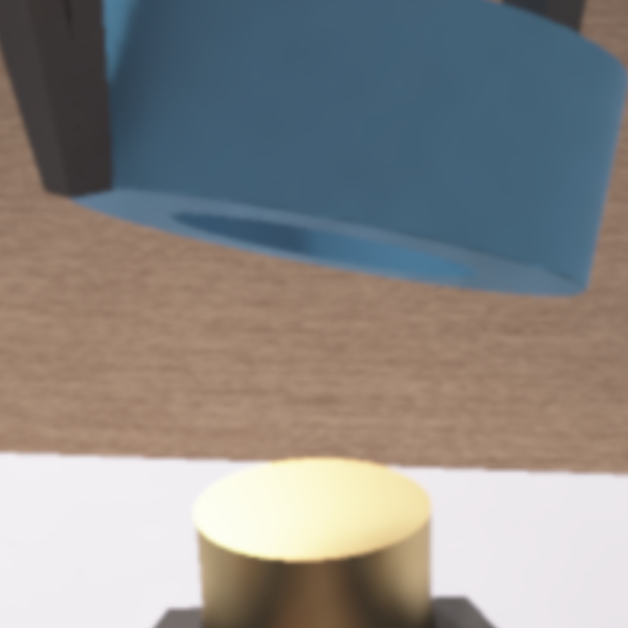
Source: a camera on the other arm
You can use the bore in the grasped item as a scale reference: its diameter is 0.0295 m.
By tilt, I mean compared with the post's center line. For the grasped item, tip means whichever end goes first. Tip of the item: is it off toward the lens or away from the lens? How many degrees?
Toward the lens, 20°

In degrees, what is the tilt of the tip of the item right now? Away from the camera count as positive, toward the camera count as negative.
-20°

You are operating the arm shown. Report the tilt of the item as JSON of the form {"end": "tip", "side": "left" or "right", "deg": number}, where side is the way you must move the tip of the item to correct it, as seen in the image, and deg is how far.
{"end": "tip", "side": "right", "deg": 13}

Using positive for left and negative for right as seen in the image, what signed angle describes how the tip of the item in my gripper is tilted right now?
13°

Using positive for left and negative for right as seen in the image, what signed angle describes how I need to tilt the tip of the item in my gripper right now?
-13°

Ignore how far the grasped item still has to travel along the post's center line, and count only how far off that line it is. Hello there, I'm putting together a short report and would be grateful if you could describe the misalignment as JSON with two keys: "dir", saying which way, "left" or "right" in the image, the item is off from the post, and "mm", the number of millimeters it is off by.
{"dir": "right", "mm": 2.1}

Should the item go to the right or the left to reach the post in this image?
The left

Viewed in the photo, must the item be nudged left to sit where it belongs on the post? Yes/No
Yes

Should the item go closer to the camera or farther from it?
Farther
